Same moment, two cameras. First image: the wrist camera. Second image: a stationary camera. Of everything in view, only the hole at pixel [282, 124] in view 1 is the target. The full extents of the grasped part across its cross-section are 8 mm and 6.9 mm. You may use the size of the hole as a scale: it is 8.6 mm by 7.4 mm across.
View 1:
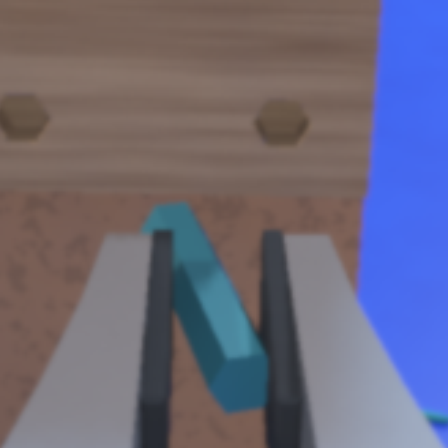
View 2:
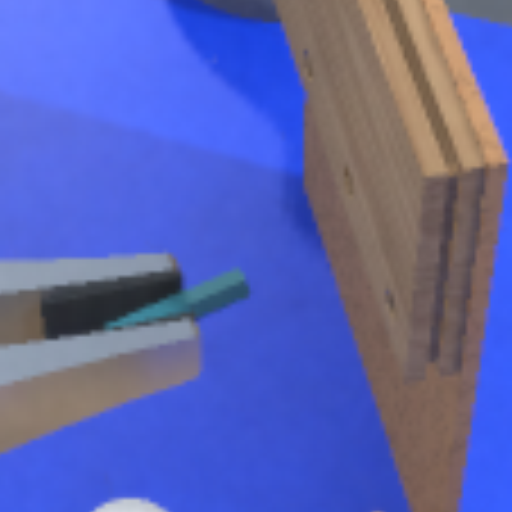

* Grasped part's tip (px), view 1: (170, 227)
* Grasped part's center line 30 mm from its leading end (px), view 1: (233, 359)
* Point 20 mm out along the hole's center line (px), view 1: (285, 184)
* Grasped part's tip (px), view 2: (242, 282)
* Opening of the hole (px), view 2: (391, 305)
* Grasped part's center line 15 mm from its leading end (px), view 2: (185, 307)
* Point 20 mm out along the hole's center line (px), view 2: (306, 321)
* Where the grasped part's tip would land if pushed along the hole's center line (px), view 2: (374, 258)
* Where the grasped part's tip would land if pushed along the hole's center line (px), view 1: (182, 126)
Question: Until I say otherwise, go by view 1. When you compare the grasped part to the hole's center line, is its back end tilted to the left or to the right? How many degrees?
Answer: Right, 16°
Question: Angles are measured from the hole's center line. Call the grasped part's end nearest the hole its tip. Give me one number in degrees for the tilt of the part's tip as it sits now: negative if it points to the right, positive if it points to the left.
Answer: +16°
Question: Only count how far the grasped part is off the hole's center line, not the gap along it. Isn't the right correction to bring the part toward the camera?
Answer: Yes
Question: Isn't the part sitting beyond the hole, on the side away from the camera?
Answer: Yes
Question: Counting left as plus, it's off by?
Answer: 15.1 mm
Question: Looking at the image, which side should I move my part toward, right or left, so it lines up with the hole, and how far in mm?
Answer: Right, 15.1 mm
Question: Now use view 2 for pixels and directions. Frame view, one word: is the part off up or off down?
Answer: up
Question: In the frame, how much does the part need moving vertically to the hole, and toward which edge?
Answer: 11.6 mm, toward the bottom edge
